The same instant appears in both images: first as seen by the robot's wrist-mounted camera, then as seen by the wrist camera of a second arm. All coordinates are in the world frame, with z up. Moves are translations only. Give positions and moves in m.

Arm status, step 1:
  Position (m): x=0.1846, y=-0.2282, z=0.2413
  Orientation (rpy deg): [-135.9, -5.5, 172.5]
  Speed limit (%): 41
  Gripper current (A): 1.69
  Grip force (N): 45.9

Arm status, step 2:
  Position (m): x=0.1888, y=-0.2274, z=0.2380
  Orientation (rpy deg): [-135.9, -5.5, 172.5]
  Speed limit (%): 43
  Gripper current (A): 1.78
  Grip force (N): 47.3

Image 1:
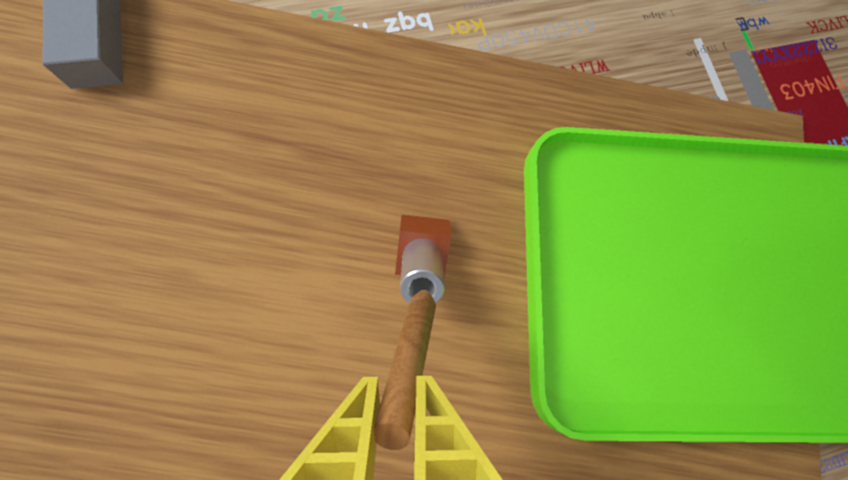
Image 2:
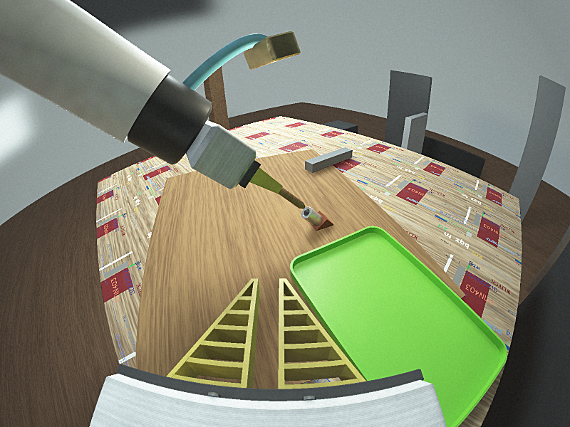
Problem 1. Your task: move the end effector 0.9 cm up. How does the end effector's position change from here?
x=0.0000, y=0.0000, z=0.0090
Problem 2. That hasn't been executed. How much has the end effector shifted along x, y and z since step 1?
x=0.0042, y=0.0008, z=-0.0033
